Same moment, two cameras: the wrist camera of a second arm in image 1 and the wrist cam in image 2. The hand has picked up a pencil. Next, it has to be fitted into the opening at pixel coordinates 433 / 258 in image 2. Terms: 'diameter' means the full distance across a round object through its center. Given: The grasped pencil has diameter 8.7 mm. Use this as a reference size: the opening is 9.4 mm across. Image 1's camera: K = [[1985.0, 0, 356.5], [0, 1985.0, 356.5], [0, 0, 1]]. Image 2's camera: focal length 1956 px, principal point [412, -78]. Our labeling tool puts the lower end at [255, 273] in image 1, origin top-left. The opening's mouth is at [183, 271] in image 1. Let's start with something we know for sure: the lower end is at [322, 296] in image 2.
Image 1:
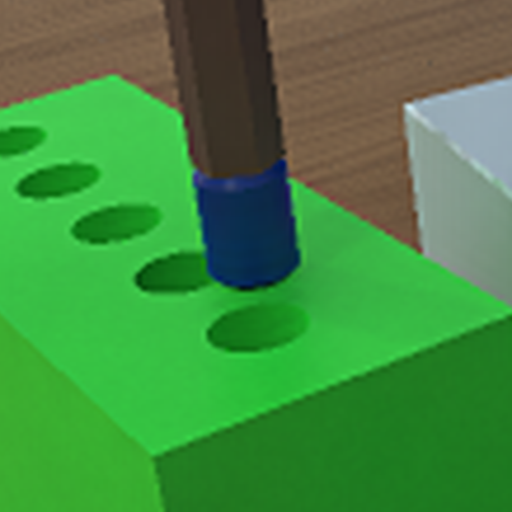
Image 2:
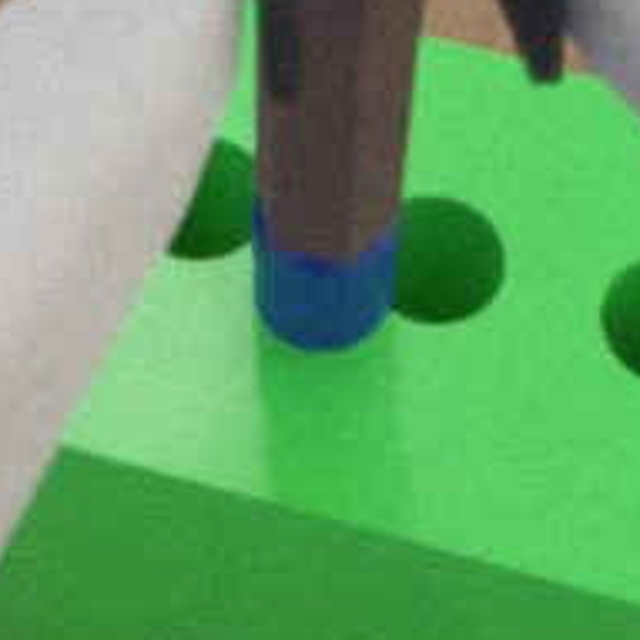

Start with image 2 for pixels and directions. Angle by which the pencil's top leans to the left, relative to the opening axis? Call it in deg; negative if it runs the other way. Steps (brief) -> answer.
Lower end at [322, 296]
20 mm back along its center line: [331, 121]
If it were straight, that would be at [340, 121]
The difference has a component of 8.6 px to the left
At about 18.26 px/mm, that's 8.6 / 18.26 = 0.5 mm
Its top leans asin(0.5 / 20) = 1° that way, so its lower end points to the right
Answer: 1
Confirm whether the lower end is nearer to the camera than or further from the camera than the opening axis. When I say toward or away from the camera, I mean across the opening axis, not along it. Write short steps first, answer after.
Image 2: lower end at [322, 296], opening at [433, 258]
Image 1: lower end at [255, 273], opening at [183, 271]
Let g be the gap along the axis, d the offset away from image 2's camera, and s the offset to the right in image 2
s ≈ -6.6 mm
In image 2 it looks -3.6 mm out along the axis: 0.5 g + 0.87 d + 0.05 s = -3.6
In image 1 it looks -1.5 mm out along the axis: 0.91 g - 0.19 d + 0.37 s = -1.5
Solving: g = 0.2 mm, d = -3.9 mm
Answer: nearer
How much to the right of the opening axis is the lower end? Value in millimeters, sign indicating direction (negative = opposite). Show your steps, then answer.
Lower end at [322, 296], opening at [433, 258]
Gap along the axis ≈ 0.2 mm
Pushed straight in, it lands at [321, 297]
Its miss has a component of 104.8 px to the left
Scale that way ≈ 15.77 px/mm
Offset = 104.8 / 15.77 = 6.6 mm
Answer: -6.6
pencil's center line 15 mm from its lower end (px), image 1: [232, 124]
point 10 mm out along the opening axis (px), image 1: [164, 175]
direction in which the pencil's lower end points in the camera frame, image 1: [0.11, 0.87, 0.48]
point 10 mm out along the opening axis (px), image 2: [449, 176]
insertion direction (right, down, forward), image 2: [-0.09, 0.63, 0.77]
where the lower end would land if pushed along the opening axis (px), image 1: [256, 276]
